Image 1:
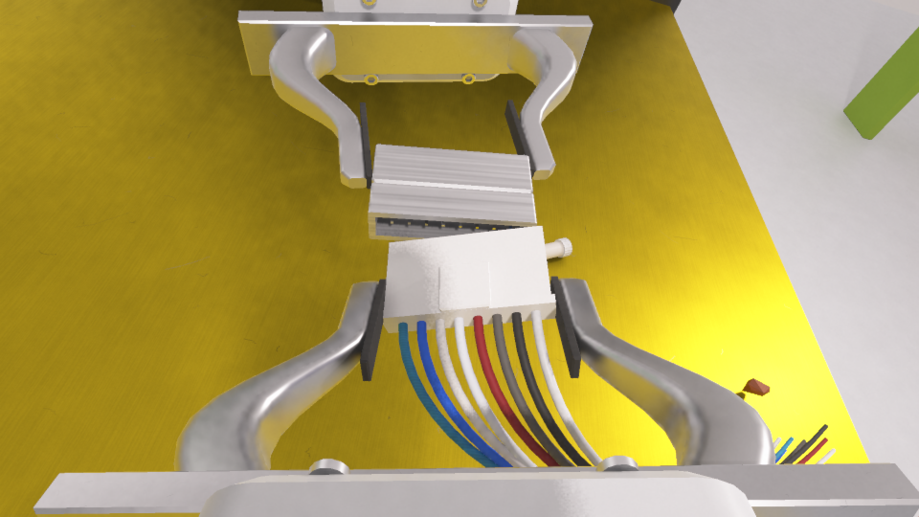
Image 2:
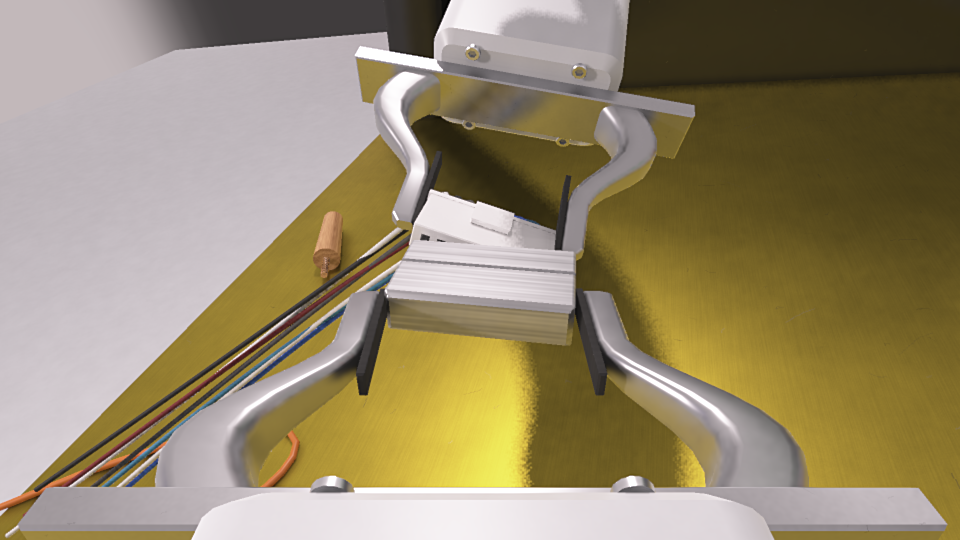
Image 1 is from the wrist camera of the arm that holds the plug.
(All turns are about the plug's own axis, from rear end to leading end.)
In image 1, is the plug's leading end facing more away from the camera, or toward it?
Away
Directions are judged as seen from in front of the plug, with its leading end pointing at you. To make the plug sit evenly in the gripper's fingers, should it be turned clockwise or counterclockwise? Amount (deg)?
8.3 deg counterclockwise
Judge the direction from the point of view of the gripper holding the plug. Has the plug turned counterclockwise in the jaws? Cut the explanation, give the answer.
Yes
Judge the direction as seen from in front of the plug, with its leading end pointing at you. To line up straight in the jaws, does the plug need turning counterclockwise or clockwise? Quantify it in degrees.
8.3 deg counterclockwise
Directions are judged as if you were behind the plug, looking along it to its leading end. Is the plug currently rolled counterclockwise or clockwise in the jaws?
Counterclockwise
